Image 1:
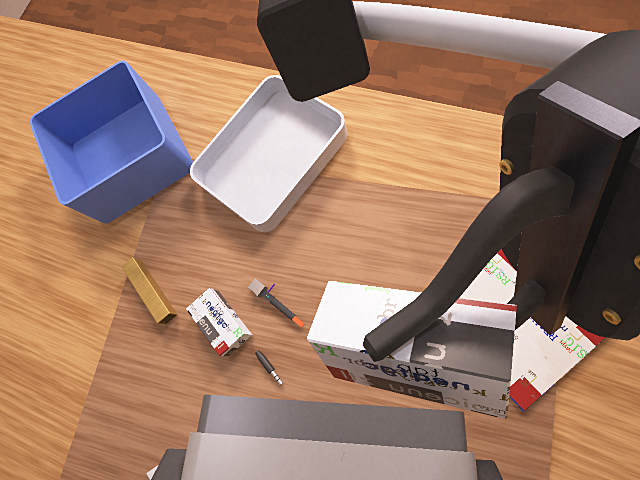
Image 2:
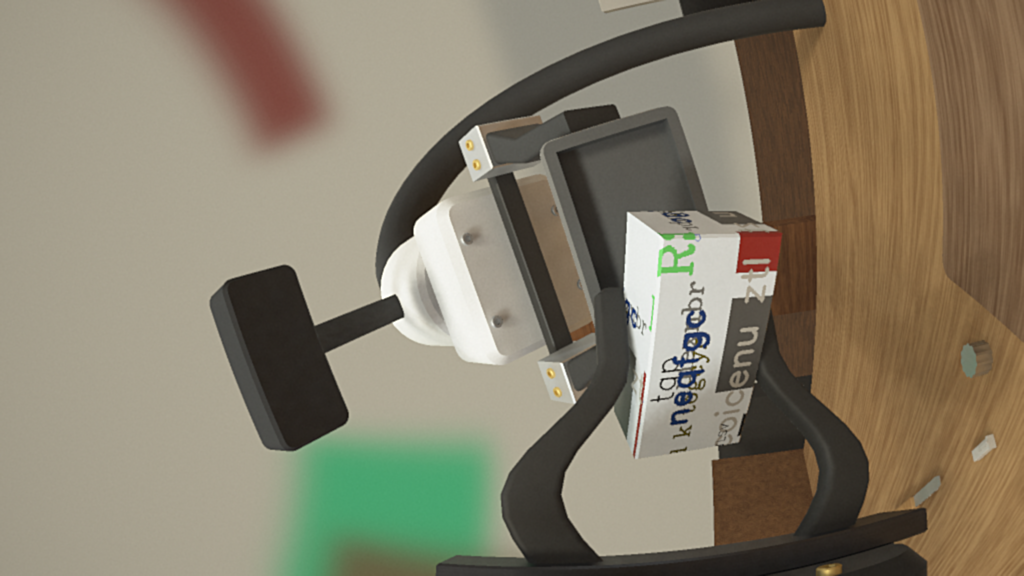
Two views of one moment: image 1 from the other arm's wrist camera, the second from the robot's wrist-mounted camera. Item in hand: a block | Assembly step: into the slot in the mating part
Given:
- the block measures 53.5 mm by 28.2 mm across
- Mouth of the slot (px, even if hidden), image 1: (332, 410)
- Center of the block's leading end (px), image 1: (405, 379)
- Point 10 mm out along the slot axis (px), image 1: (334, 372)
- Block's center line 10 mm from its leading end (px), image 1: (412, 347)
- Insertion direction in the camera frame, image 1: [-0.07, 0.89, -0.46]
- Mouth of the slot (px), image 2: (645, 236)
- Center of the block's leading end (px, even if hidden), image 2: (674, 316)
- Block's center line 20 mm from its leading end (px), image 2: (707, 354)
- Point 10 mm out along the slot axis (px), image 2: (650, 239)
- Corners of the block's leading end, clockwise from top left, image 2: (629, 213), (732, 213), (705, 396), (615, 407)
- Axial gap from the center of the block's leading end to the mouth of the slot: 9.3 mm
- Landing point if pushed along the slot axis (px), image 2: (667, 308)
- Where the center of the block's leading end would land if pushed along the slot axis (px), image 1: (406, 415)
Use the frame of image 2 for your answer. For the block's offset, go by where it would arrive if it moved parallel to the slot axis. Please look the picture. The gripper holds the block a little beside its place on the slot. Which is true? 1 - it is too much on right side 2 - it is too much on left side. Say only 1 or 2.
1
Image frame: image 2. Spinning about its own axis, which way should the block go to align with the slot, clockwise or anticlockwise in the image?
It should go anticlockwise.
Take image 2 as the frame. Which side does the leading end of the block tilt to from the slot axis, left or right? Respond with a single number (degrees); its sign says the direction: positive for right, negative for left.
-12
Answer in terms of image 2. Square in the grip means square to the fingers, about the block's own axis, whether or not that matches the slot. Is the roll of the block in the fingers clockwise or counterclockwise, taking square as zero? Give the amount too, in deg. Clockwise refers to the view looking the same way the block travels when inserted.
Clockwise, 1 deg
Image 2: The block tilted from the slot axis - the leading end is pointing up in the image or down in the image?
Up
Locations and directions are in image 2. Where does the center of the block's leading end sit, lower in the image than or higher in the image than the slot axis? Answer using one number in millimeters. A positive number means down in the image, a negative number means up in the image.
19.0
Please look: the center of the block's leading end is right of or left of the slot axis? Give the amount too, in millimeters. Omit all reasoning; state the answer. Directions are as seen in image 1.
Right, 20.2 mm
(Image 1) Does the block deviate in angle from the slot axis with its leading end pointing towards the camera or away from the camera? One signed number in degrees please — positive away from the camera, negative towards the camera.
-9
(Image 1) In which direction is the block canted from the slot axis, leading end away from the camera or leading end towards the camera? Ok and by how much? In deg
Towards, 9 deg
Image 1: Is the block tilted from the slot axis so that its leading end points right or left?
Left
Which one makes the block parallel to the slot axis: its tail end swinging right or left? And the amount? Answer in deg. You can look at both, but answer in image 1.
Left, 15 deg
